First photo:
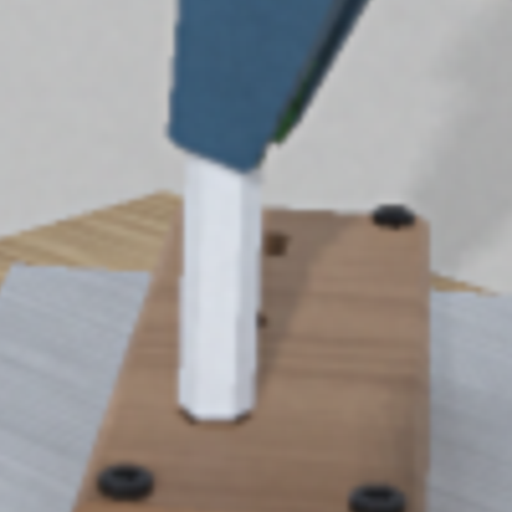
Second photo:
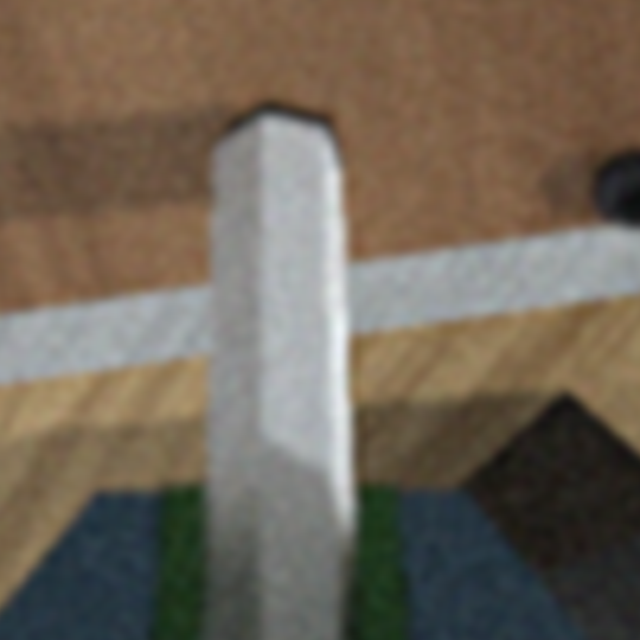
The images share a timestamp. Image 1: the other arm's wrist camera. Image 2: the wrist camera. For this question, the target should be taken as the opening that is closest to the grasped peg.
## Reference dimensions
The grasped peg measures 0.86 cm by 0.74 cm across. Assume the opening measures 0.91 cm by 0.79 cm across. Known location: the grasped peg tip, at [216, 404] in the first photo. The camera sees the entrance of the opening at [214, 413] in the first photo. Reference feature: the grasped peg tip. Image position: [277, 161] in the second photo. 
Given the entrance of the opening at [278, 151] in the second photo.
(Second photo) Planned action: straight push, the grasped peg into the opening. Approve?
Yes. It's lined up and straight, so slide it straight in.
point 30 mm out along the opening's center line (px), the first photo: [225, 167]
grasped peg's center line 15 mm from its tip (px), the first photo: [220, 283]
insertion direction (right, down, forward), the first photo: [0.00, 0.93, 0.38]
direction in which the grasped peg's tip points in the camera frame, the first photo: [0.01, 0.93, 0.37]
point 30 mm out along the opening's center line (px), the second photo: [282, 512]
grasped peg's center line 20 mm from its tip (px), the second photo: [278, 394]
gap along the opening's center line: 1.1 mm
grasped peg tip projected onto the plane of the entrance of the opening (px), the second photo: [277, 149]
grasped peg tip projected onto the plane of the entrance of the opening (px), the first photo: [215, 413]
